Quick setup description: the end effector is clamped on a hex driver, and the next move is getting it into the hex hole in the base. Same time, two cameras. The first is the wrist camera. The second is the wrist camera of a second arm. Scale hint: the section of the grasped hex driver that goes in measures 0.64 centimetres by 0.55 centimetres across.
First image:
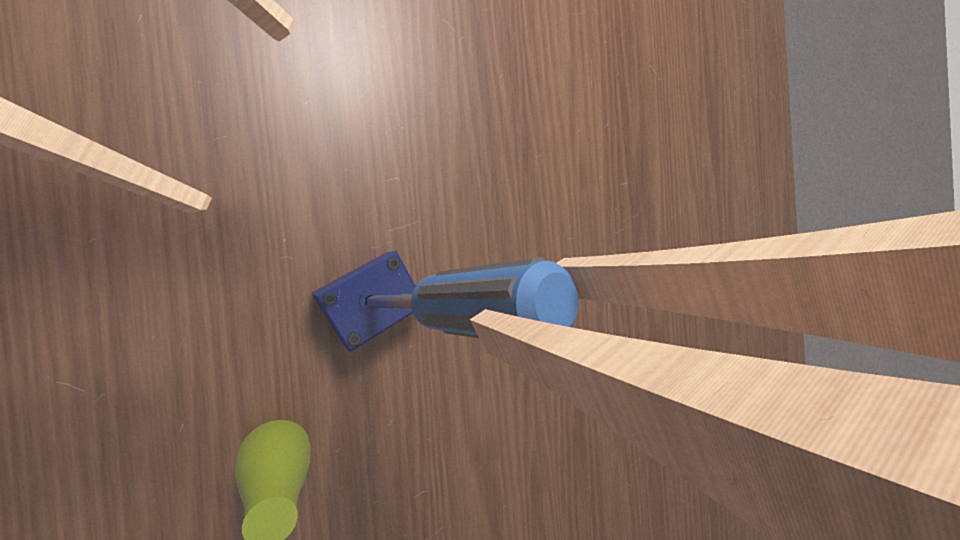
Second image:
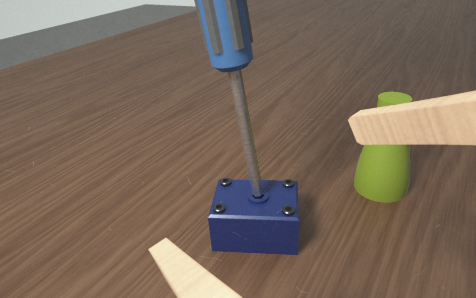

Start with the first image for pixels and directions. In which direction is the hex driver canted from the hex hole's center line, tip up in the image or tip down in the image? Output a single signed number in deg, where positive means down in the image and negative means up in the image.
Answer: 4
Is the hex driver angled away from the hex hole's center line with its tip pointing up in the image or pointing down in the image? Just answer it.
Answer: down
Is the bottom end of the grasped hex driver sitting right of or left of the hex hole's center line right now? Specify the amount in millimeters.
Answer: right, 0.3 mm
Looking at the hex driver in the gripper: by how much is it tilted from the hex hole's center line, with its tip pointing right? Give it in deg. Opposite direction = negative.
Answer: -6
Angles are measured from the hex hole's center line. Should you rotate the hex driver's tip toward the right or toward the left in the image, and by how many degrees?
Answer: Toward the right, 6°
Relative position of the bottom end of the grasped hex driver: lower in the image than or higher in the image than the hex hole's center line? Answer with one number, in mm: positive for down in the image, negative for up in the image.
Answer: 0.5
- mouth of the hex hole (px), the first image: (371, 300)
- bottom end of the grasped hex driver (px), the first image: (371, 301)
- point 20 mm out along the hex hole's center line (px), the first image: (379, 303)
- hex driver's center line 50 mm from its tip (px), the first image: (407, 301)
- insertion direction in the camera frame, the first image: [-0.46, 0.01, 0.89]
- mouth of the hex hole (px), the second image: (258, 195)
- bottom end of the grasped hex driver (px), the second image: (258, 194)
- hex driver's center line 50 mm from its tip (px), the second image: (242, 113)
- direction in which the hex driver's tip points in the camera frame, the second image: [0.18, 0.86, 0.48]
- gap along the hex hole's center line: 0.5 mm
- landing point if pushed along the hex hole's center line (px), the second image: (258, 194)
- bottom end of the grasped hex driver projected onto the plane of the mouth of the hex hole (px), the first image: (371, 301)
